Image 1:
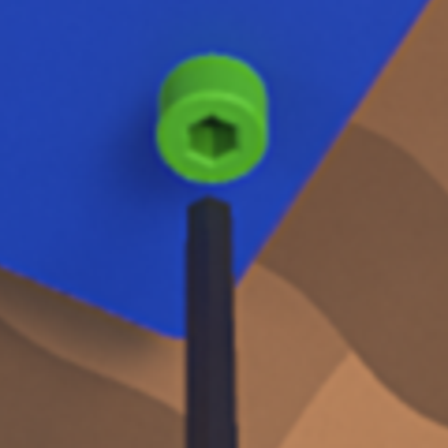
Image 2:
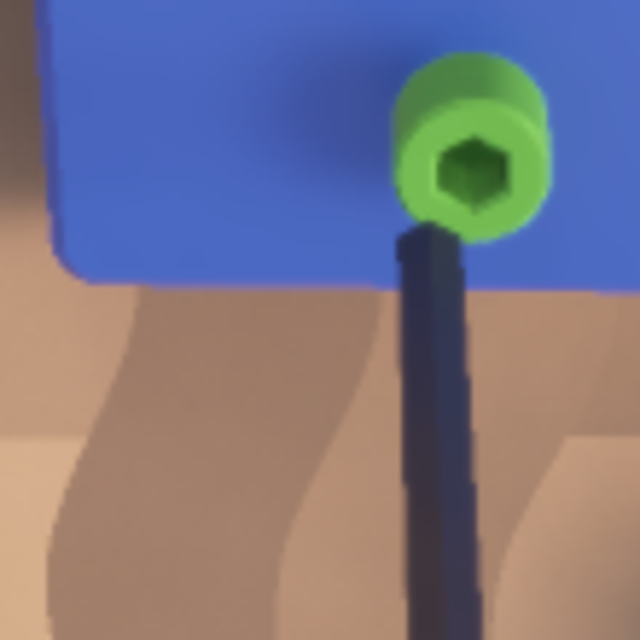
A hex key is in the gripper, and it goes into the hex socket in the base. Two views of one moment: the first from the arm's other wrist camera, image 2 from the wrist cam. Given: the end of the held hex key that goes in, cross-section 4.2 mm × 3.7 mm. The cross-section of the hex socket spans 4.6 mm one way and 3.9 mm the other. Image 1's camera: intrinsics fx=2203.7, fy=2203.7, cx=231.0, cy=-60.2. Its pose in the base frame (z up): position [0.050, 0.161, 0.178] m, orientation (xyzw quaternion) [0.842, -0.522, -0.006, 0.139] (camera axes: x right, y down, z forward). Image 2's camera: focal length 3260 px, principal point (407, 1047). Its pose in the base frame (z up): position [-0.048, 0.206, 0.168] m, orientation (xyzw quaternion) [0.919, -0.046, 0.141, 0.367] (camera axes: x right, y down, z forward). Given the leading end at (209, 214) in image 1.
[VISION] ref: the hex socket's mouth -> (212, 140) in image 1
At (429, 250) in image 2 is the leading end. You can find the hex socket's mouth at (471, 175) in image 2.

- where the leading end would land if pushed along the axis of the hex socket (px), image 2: (428, 192)
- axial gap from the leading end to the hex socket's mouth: 6.5 mm
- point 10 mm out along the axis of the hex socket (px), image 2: (475, 264)

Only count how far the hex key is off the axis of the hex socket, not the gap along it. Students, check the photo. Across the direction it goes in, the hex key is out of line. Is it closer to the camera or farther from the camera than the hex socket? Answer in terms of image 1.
Farther

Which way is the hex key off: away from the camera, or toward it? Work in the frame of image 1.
away
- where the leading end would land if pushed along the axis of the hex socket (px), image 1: (210, 167)
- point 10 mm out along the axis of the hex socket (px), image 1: (211, 211)
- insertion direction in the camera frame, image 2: [-0.01, -0.69, 0.73]
